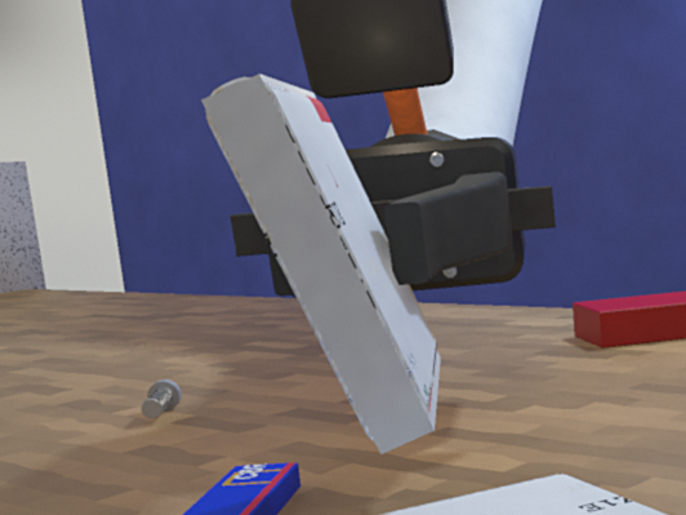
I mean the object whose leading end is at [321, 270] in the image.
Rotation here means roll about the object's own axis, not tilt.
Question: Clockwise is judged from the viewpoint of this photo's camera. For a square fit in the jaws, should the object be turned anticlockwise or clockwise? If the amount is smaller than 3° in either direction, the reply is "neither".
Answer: Clockwise
